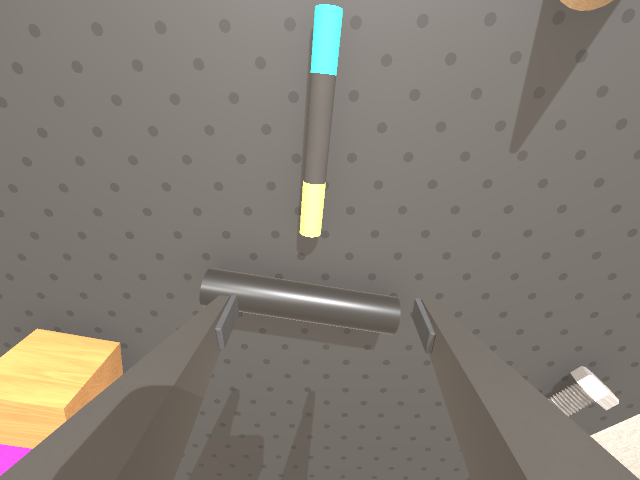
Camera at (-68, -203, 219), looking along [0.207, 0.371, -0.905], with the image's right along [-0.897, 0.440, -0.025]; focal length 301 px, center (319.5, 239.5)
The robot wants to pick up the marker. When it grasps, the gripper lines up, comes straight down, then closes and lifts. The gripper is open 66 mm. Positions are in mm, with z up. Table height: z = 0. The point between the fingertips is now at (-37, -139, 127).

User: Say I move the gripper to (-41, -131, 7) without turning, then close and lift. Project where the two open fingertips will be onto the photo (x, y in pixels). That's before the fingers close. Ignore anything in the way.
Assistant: (292, 211) and (381, 212)

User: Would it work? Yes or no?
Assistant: Yes

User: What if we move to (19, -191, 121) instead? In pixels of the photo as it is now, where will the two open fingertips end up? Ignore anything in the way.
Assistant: (41, 245) and (217, 248)

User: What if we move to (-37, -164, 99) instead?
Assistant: (225, 222) and (377, 224)
